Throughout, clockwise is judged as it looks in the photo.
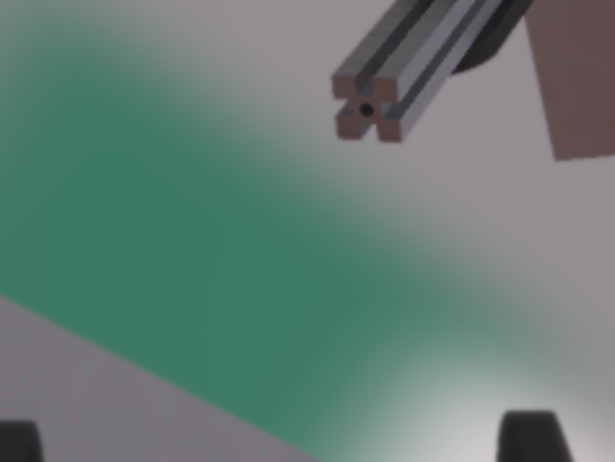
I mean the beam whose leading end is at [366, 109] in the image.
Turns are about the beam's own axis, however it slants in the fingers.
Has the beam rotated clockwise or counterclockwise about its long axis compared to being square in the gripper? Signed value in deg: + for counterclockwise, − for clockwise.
-10
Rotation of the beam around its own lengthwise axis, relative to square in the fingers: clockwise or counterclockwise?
Clockwise
